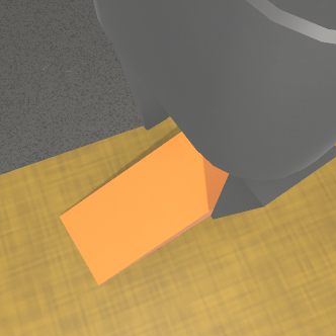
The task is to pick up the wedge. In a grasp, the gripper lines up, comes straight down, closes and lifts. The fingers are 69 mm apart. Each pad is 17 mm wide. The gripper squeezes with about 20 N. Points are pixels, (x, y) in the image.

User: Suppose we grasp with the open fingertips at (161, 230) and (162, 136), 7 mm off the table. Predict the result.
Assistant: A finger hits the wedge on the way in.
